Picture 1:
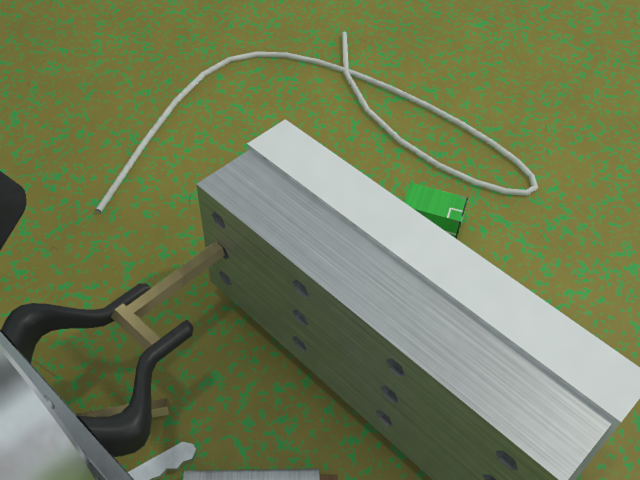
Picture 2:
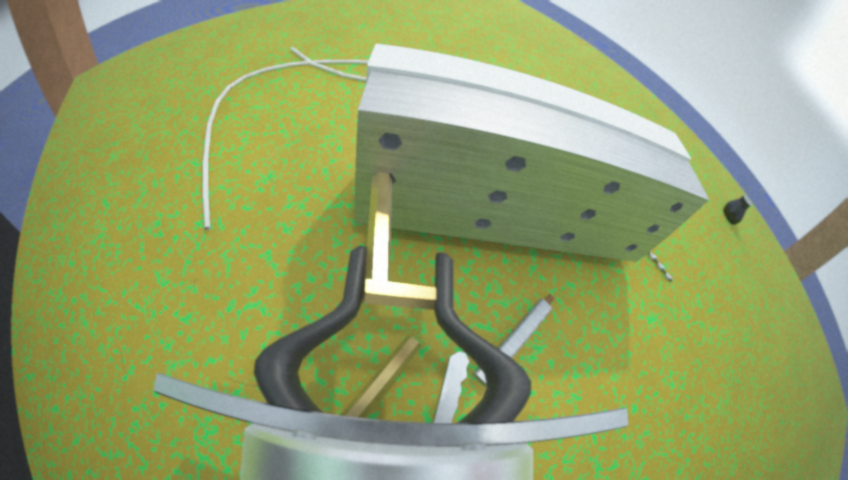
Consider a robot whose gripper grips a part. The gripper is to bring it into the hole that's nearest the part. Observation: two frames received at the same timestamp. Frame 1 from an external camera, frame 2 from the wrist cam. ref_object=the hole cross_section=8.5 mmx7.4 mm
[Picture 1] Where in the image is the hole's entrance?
(222, 251)
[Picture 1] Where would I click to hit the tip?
(219, 248)
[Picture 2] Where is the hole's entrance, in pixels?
(385, 179)
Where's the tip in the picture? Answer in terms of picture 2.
(382, 178)
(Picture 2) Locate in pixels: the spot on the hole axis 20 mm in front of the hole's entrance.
(378, 222)
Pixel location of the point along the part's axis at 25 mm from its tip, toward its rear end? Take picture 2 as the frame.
(379, 230)
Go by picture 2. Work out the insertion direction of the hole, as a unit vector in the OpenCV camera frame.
[0.04, -0.84, 0.54]
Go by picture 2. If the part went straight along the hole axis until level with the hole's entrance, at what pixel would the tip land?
(382, 177)
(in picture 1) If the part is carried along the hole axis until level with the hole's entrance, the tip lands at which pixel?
(220, 248)
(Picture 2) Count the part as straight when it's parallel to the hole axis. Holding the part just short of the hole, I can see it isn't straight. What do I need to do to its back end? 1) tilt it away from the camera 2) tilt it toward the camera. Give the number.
1
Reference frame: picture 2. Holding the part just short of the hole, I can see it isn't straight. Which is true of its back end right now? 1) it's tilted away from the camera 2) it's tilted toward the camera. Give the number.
2
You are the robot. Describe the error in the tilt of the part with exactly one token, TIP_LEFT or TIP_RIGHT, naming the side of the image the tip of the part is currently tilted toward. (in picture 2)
TIP_LEFT
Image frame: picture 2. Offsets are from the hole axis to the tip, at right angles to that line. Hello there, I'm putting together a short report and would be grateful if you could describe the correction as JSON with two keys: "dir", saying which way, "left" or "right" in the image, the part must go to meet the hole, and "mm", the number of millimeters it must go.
{"dir": "right", "mm": 1.2}
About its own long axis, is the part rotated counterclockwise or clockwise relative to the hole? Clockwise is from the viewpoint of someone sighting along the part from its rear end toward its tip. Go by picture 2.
clockwise
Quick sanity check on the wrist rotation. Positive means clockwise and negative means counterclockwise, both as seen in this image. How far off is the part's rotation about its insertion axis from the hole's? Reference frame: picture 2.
7.8°
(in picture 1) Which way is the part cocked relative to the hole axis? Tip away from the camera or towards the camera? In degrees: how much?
6.3° away
